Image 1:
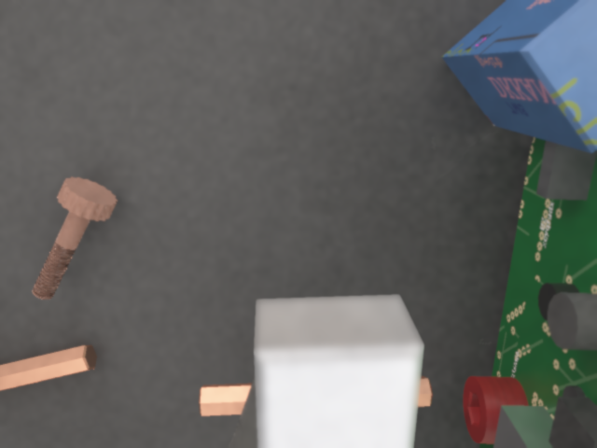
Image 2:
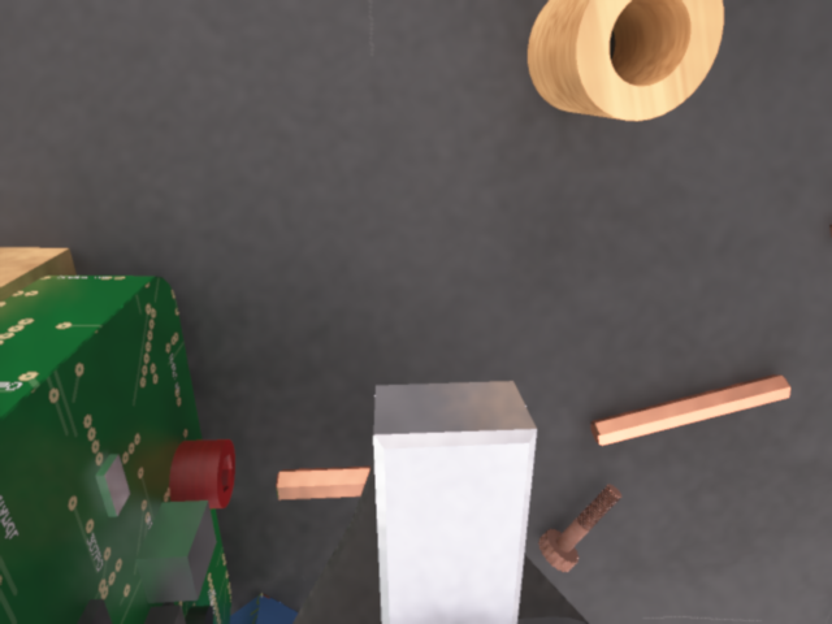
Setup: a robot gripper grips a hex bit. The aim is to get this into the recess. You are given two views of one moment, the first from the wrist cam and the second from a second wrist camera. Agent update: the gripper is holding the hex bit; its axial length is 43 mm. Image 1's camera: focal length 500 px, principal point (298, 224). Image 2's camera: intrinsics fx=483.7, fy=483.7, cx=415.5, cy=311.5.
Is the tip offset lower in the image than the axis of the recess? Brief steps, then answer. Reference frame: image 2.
Tip at (279, 484), recess at (226, 473)
Gap along the axis ≈ 9.1 mm
Pushed straight in, it lands at (229, 486)
Its miss has a component of 13.6 px toward the bottom of the picture
Scale that way ≈ 5.66 px/mm
Offset = 13.6 / 5.66 = 2.4 mm
Final answer: yes
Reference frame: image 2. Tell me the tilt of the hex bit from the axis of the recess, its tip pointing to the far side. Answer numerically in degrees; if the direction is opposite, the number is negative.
3
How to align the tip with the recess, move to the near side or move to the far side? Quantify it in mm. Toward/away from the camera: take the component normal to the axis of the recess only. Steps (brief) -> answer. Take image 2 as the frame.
Image 2: tip at (279, 484), recess at (226, 473)
Image 1: tip at (428, 390), recess at (474, 409)
Let g be the gap along the axis, d the offset away from image 2's camera, and s the offset downward in image 2
s ≈ 2.4 mm
In image 2 it looks 9.5 mm out along the axis: 0.97 g + 0.26 d = 9.5
In image 1 it looks -3.1 mm across the axis (down is positive): -0.99 d - 0.15 s = -3.1
Solving: g = 9.1 mm, d = 2.8 mm
Final answer: near side, 2.8 mm
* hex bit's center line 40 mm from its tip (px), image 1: (217, 399)
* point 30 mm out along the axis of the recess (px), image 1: (318, 406)
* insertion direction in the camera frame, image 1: [1.00, 0.03, 0.02]
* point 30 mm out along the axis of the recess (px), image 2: (388, 466)
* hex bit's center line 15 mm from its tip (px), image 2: (357, 481)
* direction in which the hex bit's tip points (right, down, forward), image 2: [-1.00, 0.02, -0.05]
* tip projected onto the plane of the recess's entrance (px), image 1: (476, 391)
